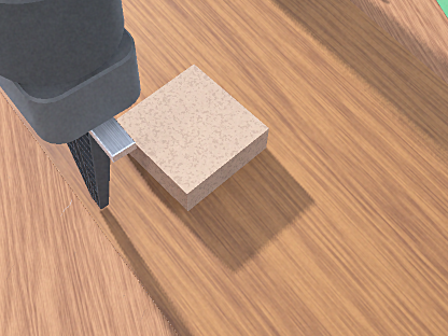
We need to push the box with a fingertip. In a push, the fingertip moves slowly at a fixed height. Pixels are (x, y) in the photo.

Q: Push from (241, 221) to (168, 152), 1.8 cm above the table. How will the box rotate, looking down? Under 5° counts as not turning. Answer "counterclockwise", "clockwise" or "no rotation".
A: clockwise
